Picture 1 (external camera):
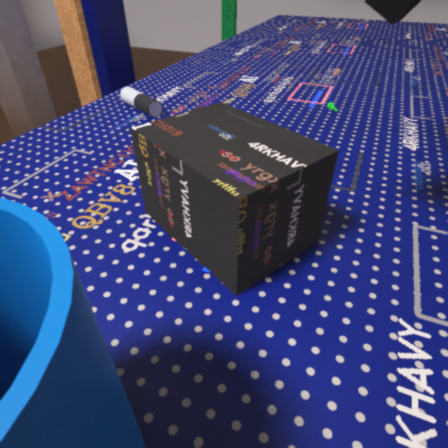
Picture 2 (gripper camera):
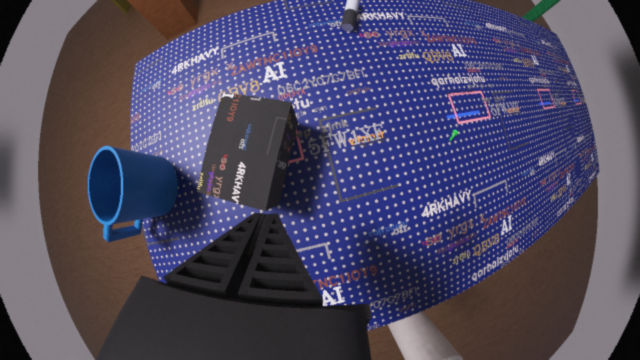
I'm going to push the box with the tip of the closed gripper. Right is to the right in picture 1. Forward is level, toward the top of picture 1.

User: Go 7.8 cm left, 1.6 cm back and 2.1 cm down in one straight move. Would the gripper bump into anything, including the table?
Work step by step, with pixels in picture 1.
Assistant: Path of the gripper's tip: (382, 11) to (205, 73)
Height above the table: 12.2 cm to 10.0 cm
Nothing is in the way.
Answer: No.
